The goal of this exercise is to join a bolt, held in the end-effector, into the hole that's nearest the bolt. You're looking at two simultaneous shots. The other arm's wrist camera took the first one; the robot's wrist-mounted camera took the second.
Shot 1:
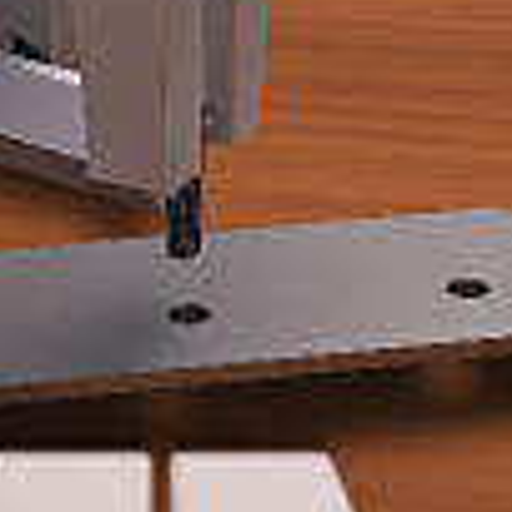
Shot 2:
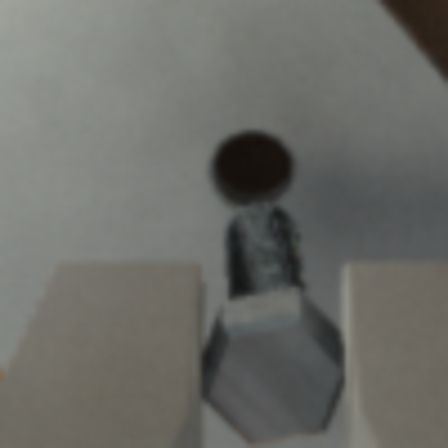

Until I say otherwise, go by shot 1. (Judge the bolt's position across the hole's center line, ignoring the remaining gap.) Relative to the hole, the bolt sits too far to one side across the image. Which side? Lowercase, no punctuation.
left
